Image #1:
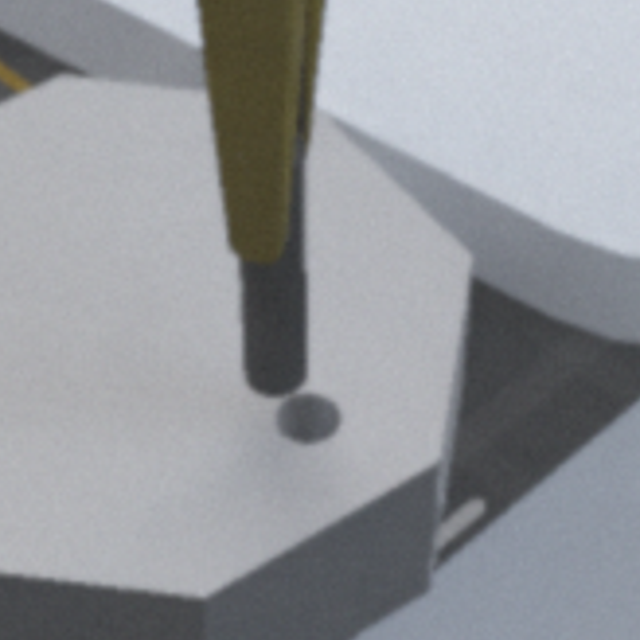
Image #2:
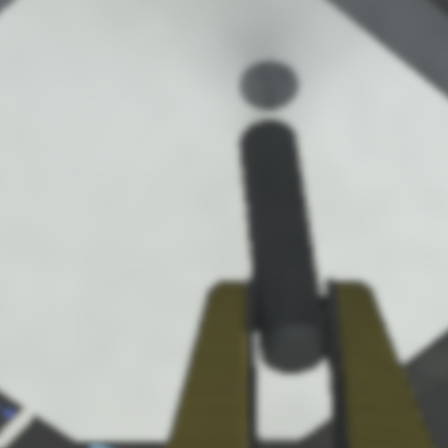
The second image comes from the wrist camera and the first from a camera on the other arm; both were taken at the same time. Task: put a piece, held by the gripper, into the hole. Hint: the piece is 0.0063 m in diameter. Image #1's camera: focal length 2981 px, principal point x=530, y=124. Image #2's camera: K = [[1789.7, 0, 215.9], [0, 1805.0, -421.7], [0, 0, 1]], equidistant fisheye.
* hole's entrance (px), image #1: x=308, y=418
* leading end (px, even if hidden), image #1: x=276, y=377
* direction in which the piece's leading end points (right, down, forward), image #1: [-0.04, 0.68, 0.73]
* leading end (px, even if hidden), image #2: x=267, y=138
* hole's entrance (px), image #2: x=268, y=85
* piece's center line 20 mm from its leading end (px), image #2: x=283, y=261
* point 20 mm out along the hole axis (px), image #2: x=274, y=199
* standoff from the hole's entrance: 5 mm
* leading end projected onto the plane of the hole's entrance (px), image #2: x=266, y=110
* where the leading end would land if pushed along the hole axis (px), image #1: x=275, y=411

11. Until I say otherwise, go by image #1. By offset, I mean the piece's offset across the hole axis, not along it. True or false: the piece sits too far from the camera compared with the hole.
True

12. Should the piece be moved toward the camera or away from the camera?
toward the camera

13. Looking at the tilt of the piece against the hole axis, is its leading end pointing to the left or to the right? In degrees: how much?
right, 1°

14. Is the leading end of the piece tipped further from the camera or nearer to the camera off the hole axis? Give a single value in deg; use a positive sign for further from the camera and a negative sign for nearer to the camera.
+3

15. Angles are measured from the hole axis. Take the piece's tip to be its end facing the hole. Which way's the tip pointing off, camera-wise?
Away from the camera.
